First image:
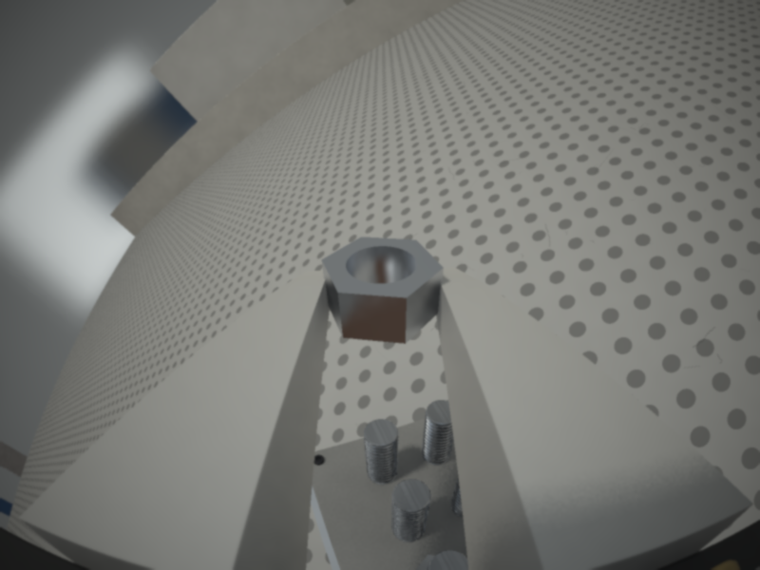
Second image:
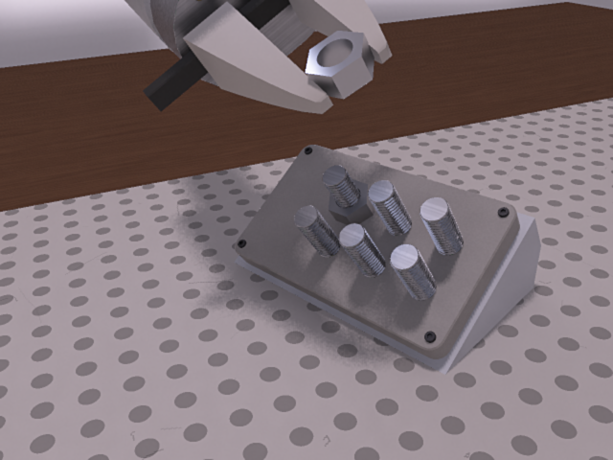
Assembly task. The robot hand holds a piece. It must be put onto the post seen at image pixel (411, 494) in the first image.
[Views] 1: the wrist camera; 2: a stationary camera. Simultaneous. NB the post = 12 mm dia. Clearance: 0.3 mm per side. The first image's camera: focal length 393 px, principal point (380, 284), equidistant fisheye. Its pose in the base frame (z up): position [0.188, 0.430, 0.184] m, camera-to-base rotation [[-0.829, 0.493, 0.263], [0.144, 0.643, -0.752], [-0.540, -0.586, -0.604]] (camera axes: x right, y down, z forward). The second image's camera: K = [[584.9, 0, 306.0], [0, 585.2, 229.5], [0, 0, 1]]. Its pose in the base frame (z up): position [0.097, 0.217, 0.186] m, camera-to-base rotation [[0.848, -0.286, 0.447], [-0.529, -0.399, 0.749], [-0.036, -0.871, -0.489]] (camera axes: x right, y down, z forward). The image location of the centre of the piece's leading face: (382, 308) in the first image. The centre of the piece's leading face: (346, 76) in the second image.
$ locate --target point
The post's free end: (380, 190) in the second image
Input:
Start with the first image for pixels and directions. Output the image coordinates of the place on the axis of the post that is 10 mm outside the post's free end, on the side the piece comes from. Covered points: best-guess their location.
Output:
(413, 478)

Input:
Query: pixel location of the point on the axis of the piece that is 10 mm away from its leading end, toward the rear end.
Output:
(381, 264)

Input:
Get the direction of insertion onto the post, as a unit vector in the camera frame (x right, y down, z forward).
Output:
[0.02, 0.84, 0.54]

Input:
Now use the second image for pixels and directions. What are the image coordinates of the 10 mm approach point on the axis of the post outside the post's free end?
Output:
(372, 177)

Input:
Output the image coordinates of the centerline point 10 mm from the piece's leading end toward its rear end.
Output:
(334, 53)

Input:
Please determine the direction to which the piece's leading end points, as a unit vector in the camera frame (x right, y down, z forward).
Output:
[0.43, 0.54, 0.73]

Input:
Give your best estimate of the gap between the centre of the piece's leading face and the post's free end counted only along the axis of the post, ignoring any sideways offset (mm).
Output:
64.9 mm

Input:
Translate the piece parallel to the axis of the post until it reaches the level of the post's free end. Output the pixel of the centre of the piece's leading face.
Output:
(402, 186)

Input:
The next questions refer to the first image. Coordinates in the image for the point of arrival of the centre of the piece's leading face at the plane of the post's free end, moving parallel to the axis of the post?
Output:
(385, 478)

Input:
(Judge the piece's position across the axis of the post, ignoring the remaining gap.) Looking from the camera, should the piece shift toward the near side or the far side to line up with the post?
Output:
Near side
